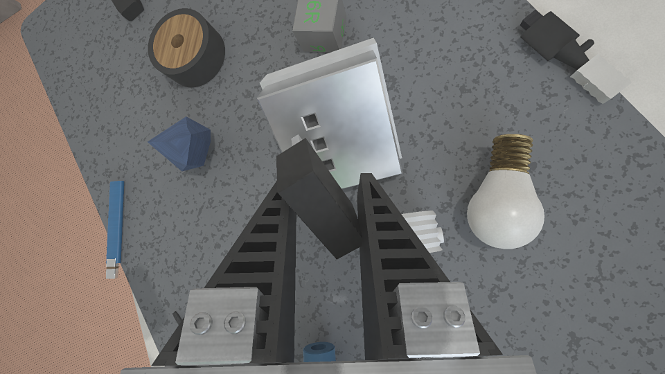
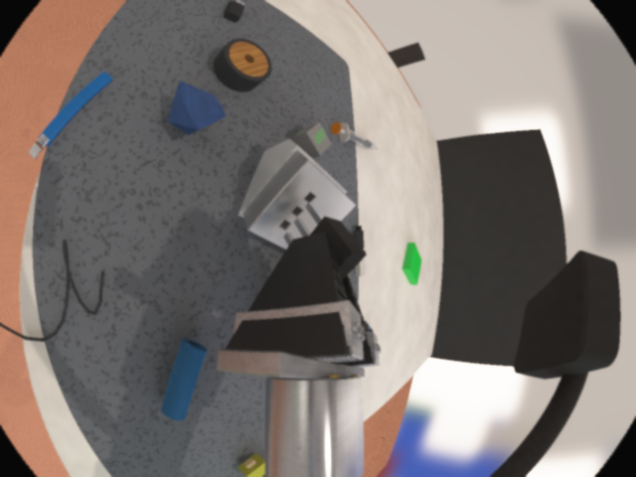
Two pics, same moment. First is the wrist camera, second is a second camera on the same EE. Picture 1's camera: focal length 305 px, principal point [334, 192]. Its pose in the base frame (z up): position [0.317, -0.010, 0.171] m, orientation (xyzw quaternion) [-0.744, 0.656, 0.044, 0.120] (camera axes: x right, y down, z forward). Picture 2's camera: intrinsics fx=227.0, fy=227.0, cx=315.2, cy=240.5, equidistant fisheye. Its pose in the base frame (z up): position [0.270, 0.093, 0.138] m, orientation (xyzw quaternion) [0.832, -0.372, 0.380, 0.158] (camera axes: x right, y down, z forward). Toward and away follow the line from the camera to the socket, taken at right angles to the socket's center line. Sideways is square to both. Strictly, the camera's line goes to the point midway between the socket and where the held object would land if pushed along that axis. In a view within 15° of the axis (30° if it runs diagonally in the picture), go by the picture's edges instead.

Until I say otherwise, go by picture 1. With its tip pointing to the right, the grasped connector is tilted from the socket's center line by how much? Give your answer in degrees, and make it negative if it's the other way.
-11
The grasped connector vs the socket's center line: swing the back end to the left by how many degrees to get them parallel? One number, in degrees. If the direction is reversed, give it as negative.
11
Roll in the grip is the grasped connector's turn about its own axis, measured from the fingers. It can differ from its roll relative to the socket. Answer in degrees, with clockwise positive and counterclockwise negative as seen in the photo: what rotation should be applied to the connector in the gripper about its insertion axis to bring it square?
+30°
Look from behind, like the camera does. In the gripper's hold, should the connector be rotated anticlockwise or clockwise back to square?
It should be rotated clockwise by 30 degrees.
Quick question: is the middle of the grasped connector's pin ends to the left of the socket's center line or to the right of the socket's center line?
Left
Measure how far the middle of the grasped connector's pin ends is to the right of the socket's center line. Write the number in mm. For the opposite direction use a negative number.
-2.4
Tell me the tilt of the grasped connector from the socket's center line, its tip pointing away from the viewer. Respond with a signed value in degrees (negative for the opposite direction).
2
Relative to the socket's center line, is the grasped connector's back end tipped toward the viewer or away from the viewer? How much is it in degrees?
Toward, 2°
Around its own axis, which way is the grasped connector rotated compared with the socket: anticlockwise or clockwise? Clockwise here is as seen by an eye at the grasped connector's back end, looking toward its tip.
Anticlockwise
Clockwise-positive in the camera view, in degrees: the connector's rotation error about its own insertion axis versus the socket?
-12°
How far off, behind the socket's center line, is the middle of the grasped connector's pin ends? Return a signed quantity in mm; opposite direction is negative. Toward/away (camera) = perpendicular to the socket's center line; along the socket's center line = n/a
3.1
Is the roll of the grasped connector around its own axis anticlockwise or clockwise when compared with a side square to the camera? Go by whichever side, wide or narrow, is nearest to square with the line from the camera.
Anticlockwise
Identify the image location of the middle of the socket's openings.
[319, 144]
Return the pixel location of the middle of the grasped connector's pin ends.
[312, 160]
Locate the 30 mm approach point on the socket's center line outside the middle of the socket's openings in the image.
[314, 177]
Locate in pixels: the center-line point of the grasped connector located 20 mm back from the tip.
[317, 183]
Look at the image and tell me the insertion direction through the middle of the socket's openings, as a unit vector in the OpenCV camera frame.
[0.02, -0.56, 0.83]
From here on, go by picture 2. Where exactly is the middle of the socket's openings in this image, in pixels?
[297, 212]
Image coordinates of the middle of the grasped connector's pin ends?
[297, 220]
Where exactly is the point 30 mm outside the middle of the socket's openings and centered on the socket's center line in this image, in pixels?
[316, 241]
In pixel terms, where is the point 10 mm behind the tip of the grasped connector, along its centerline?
[305, 232]
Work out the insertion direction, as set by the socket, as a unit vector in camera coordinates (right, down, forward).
[-0.39, -0.61, 0.68]
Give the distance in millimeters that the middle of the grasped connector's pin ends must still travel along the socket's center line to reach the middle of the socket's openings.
10.4 mm
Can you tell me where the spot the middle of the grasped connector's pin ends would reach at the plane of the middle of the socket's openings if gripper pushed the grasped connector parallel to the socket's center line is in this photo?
[291, 211]
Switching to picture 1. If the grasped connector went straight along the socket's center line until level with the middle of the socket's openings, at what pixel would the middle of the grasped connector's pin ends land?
[313, 149]
